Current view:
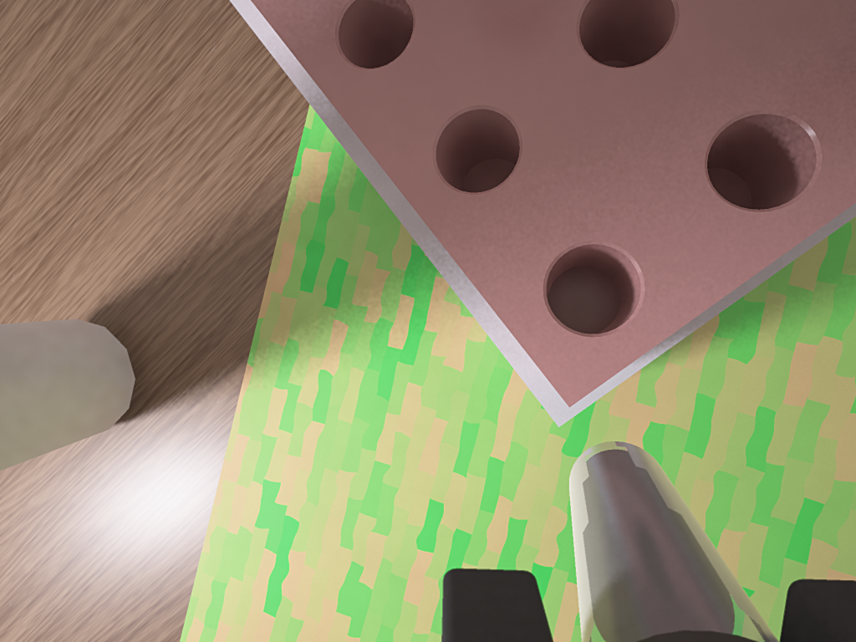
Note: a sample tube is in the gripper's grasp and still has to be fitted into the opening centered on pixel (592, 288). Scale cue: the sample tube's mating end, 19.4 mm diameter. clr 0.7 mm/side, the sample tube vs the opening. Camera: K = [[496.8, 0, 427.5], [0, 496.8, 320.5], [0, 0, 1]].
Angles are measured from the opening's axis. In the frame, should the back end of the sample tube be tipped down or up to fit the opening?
up

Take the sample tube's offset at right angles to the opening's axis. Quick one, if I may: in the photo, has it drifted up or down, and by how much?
Down, 42.3 mm

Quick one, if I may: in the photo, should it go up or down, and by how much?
Up, 42.3 mm

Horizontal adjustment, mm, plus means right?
-3.8 mm
